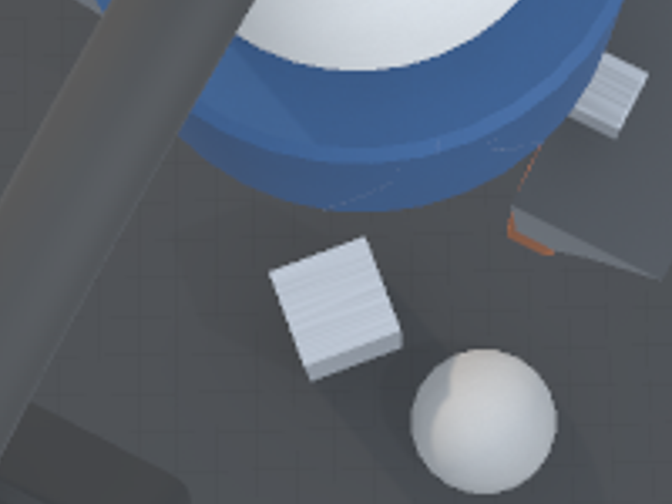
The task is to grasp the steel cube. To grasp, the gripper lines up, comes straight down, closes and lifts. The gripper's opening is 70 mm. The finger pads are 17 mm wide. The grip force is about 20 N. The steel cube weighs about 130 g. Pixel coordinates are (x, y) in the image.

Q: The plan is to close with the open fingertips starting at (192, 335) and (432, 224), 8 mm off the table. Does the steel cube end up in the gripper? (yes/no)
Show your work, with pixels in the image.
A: Way in: clear.
The fingers overlap it by 18 mm from their tips.
Width at the pads: 25 mm
Once gripped, the pads press on it head-on.
Weight: about 130 g
Center of mass: (337, 311), 10 mm horizontally from the middle of where it's gripped
The pads can hold that.
Answer: yes
